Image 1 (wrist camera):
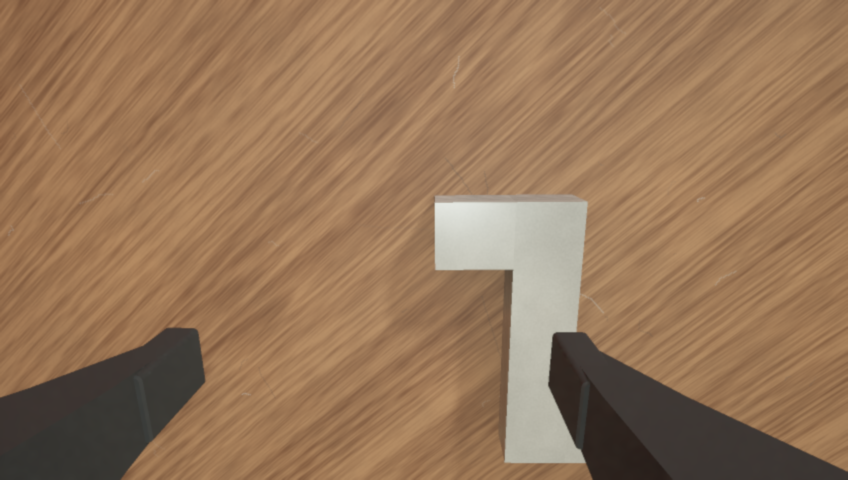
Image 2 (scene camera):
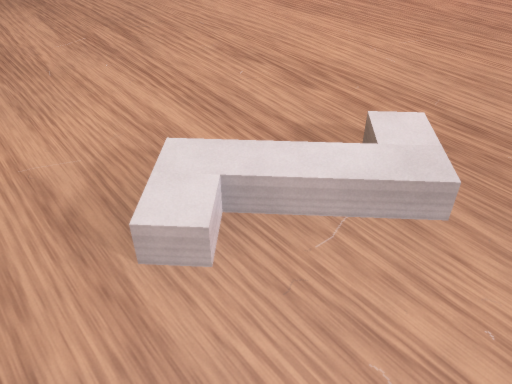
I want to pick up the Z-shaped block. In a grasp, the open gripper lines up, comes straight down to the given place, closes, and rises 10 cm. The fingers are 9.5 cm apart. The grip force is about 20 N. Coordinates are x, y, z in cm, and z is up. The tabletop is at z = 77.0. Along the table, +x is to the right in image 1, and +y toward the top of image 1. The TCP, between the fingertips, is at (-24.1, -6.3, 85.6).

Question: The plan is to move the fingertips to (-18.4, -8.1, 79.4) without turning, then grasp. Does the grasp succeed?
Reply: No.

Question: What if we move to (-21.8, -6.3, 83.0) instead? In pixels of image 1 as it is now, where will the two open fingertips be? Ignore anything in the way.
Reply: (309, 317) and (597, 320)

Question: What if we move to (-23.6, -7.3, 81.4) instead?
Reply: (276, 320) and (528, 323)

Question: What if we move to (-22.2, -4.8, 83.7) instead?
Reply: (286, 279) and (598, 282)

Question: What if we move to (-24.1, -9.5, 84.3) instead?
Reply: (236, 421) and (531, 426)
